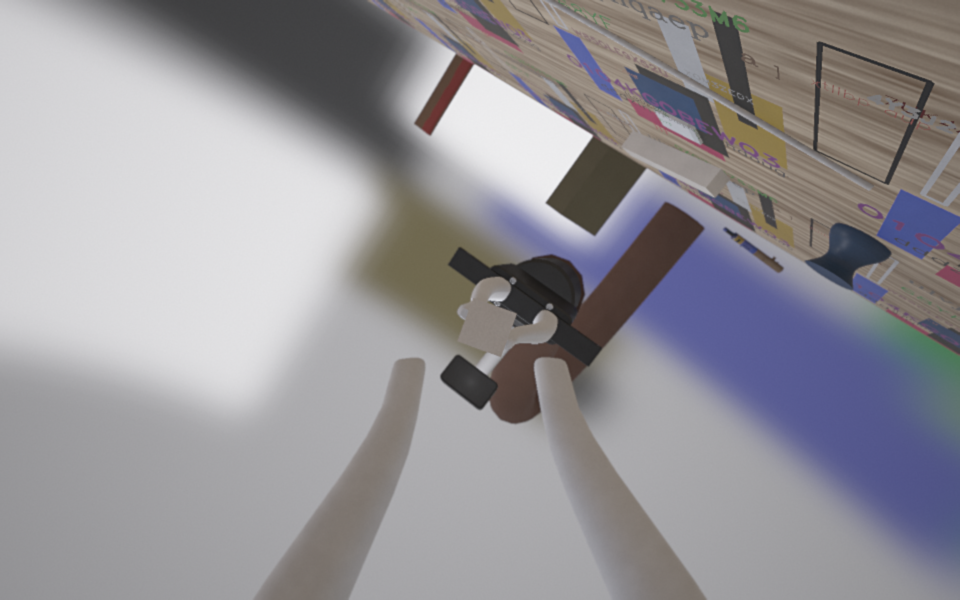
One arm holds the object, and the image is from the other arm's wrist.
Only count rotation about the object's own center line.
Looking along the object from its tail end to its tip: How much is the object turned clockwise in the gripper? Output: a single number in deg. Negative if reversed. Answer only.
17

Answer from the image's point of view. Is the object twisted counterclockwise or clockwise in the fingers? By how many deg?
17° counterclockwise
